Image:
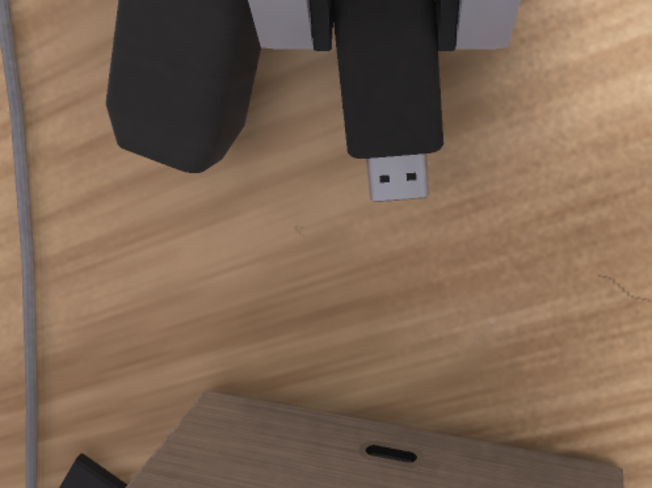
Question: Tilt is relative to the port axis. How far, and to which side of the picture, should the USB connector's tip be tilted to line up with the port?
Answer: 7° to the left
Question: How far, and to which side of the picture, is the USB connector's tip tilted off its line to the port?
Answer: 7° to the right
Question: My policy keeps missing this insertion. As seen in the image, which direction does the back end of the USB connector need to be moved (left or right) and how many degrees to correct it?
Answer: Right, 7 degrees
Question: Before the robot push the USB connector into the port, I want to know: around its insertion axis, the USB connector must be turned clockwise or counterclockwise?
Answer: Clockwise
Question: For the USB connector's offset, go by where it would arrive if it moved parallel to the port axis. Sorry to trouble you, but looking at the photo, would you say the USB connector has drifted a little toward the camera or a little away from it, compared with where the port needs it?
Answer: toward
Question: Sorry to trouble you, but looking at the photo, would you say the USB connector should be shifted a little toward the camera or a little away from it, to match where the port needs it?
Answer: away
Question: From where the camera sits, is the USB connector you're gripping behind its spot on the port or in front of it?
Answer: In front
